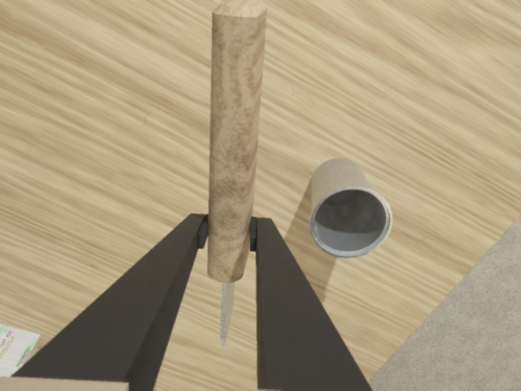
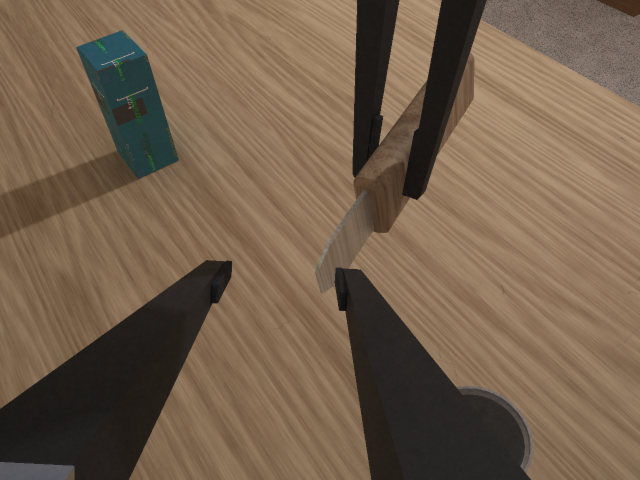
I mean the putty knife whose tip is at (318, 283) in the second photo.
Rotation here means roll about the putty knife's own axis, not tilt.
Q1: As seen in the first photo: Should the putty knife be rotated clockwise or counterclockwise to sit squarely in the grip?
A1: counterclockwise

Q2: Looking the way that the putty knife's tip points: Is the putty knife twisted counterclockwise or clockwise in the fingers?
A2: clockwise
